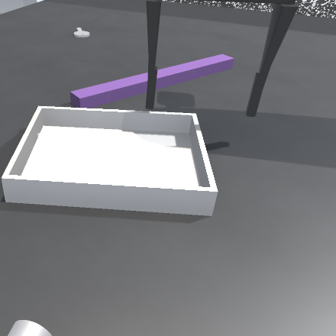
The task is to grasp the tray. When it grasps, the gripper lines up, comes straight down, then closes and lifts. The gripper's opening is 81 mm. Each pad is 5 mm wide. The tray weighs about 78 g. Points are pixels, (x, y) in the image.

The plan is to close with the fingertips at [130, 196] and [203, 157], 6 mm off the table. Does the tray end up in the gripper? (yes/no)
no
